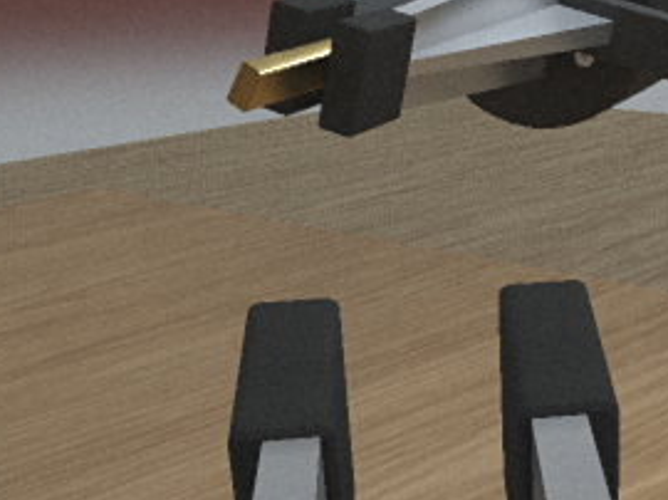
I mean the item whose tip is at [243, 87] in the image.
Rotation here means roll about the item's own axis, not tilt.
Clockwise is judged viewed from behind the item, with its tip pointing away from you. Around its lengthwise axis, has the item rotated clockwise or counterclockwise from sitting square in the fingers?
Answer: Counterclockwise

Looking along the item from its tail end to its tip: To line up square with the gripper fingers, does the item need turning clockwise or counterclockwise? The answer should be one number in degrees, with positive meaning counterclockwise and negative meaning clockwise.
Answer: -17

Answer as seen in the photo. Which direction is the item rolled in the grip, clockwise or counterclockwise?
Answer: Clockwise

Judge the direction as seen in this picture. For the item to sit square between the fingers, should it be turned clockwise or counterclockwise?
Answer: Counterclockwise
